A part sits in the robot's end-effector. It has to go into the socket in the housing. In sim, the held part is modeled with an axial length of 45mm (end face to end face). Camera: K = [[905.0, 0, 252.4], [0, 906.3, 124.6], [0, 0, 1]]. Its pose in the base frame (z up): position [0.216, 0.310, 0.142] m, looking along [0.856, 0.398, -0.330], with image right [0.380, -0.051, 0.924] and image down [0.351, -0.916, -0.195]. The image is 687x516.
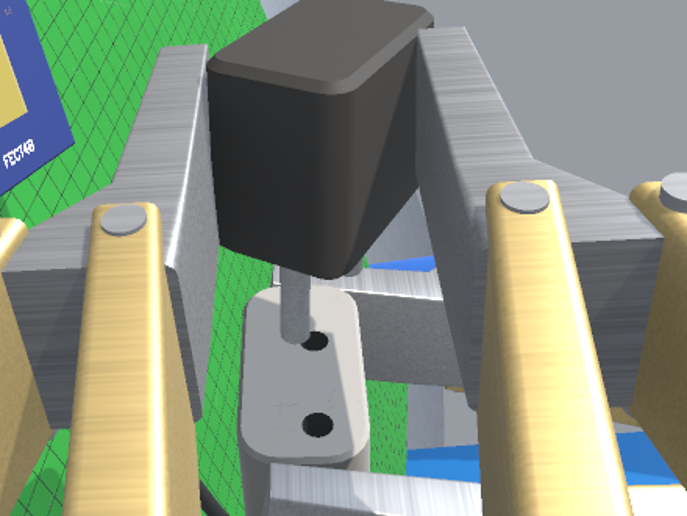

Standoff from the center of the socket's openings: 19.0 mm
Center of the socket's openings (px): (315, 380)
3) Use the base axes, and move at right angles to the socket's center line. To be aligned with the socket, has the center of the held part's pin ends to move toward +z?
No
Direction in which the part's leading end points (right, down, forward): [0.03, 0.90, 0.44]
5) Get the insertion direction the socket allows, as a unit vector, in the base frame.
[0.75, -0.60, -0.27]
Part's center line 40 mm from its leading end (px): (326, 65)
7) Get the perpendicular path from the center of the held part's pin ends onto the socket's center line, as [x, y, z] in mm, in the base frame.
[0.6, 1.7, -1.9]
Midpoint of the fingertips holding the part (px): (315, 108)
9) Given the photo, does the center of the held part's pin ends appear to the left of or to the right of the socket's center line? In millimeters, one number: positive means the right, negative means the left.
1.7
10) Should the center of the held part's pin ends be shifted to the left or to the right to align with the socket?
Left
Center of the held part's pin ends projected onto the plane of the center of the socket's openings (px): (326, 389)
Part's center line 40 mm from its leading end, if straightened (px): (316, 74)
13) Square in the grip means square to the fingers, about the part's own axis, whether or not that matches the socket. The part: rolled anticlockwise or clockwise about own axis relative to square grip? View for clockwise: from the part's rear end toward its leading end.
Clockwise
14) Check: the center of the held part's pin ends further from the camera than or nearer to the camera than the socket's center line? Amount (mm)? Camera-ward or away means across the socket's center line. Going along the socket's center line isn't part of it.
Nearer, 2.0 mm
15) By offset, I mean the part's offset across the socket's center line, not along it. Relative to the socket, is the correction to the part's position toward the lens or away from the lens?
Away from the lens
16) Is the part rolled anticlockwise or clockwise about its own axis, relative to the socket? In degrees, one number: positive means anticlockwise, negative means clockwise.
-28.2
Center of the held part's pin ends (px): (323, 302)
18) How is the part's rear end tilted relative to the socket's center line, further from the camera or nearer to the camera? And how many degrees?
Further, 3.8°
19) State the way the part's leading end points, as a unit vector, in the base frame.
[0.70, -0.65, -0.30]
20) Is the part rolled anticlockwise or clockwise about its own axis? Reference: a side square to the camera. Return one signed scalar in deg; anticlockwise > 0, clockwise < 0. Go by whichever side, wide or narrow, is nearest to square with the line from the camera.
-25.7
